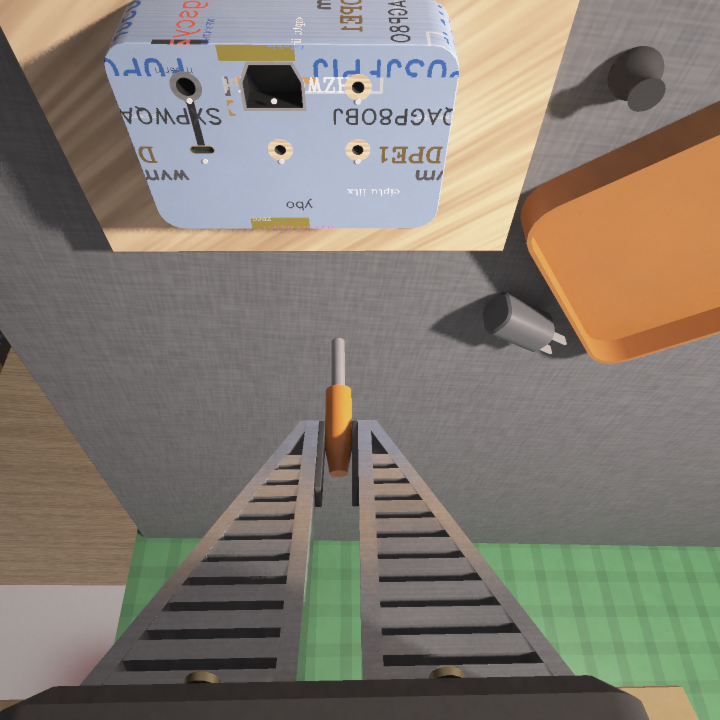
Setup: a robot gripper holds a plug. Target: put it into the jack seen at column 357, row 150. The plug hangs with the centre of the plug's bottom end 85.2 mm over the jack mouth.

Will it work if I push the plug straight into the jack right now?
Not yet. Move the plug 7.0 mm right and 5.6 mm closer to the camera. Then push it straight in.

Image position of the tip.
[338, 340]

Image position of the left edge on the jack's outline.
[352, 150]

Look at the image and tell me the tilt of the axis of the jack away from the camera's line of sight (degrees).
36

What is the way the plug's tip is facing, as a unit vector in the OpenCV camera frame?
[-0.03, -0.84, 0.54]

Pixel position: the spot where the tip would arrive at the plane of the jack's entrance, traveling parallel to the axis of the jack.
[339, 162]

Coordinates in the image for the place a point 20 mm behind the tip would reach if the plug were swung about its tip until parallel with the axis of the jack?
[337, 396]
